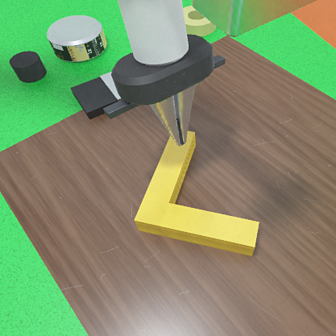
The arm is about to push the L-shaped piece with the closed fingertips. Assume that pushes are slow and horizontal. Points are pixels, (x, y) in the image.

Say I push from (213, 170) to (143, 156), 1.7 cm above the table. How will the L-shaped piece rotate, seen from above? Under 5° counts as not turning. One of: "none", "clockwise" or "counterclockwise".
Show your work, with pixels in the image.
In the image, it goes mostly left.
The center of mass is at (184, 198).
The push's line passes above the center of mass.
Pushing left, above the center of mass, turns it counterclockwise.
Answer: counterclockwise
